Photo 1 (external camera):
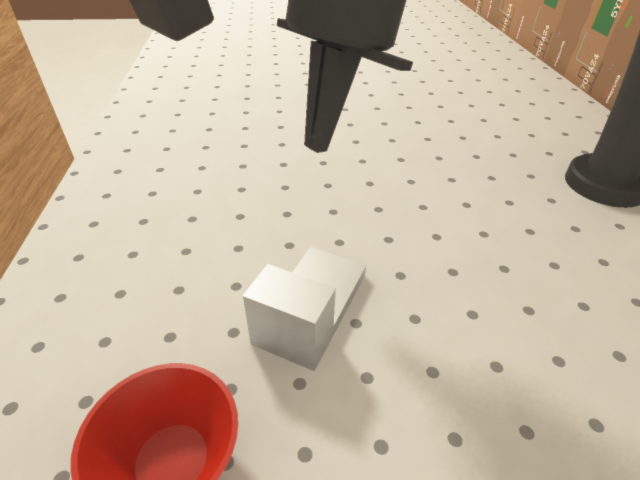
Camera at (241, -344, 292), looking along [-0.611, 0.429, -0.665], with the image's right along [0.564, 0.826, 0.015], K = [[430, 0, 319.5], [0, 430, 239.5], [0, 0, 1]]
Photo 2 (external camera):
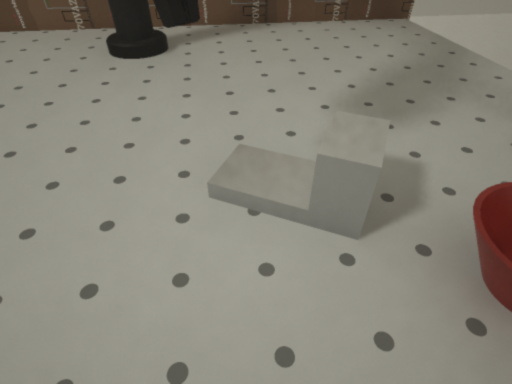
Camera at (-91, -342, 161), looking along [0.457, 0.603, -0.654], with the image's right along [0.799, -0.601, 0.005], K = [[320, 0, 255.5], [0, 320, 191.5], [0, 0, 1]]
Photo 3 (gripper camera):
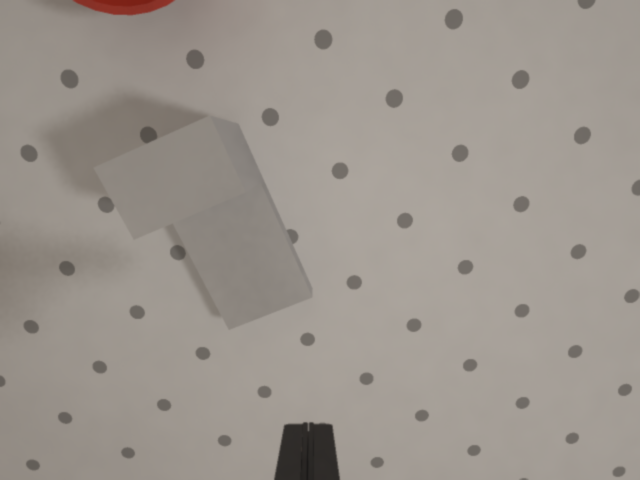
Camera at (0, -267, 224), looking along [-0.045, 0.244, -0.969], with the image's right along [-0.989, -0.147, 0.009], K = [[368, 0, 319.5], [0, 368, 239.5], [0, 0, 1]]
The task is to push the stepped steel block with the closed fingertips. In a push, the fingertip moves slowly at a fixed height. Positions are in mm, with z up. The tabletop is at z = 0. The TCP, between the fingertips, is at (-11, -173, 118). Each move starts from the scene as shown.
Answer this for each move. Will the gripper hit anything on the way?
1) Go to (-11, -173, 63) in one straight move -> No
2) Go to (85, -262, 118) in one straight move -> No
